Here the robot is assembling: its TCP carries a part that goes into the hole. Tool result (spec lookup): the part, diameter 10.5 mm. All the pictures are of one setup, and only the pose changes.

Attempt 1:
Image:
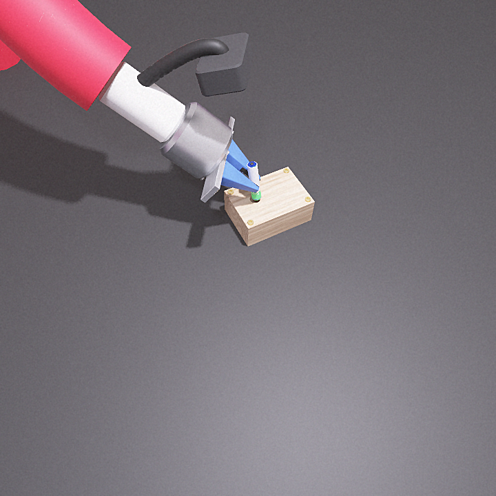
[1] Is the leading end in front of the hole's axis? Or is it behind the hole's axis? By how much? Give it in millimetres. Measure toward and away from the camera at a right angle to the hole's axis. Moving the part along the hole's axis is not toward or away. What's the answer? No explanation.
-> 0.3 mm in front
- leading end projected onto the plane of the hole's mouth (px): [256, 199]
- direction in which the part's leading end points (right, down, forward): [0.12, 0.69, 0.71]
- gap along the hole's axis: 3.2 mm

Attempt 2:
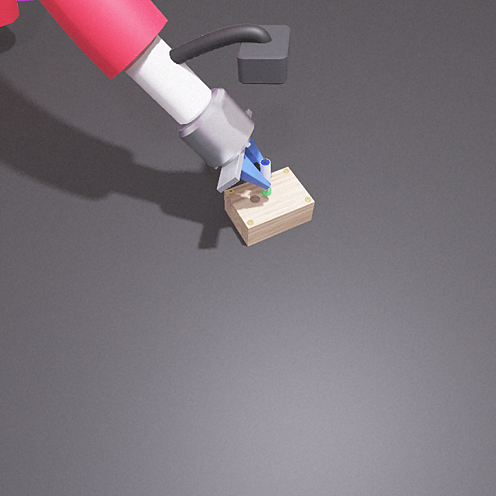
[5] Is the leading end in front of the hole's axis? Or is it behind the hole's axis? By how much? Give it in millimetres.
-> 0.6 mm in front
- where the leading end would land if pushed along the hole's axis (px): [266, 200]
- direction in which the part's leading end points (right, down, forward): [0.06, 0.60, 0.80]
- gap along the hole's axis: 11.8 mm

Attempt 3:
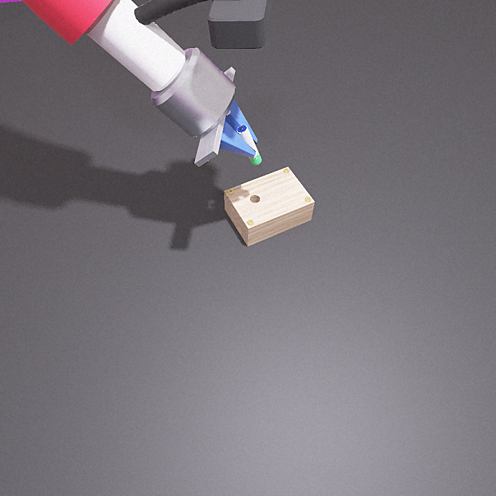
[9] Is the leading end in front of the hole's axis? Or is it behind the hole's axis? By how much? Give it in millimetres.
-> 1.6 mm behind
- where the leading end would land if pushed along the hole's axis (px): [255, 197]
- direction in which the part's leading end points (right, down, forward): [0.33, 0.55, 0.77]
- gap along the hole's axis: 55.9 mm

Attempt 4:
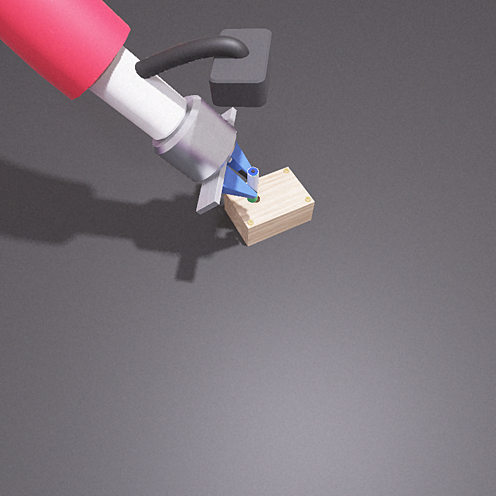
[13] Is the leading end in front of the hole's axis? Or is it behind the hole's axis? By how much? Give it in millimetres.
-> 28.2 mm in front
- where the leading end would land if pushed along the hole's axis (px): [251, 219]
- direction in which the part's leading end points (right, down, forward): [-0.01, 0.47, 0.88]
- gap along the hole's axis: 34.2 mm

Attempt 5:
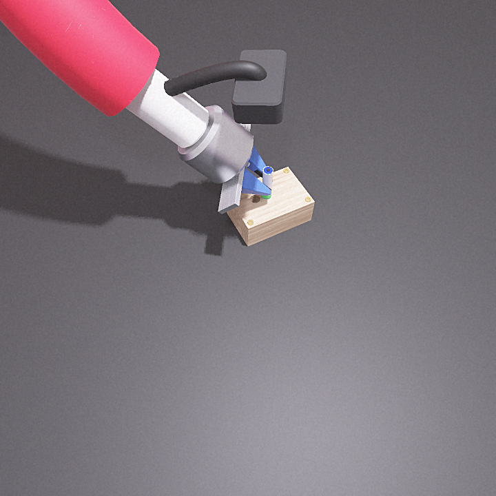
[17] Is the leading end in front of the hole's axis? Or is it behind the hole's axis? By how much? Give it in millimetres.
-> 4.9 mm behind
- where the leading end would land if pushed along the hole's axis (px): [266, 196]
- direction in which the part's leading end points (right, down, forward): [0.00, 0.50, 0.87]
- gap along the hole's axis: 0.5 mm

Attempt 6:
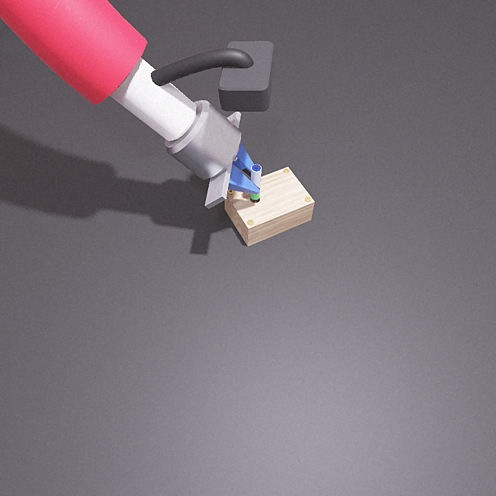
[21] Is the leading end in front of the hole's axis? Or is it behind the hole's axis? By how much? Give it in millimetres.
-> 0.0 mm
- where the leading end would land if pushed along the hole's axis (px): [254, 198]
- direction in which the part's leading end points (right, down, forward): [-0.02, 0.56, 0.83]
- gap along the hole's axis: 4.3 mm
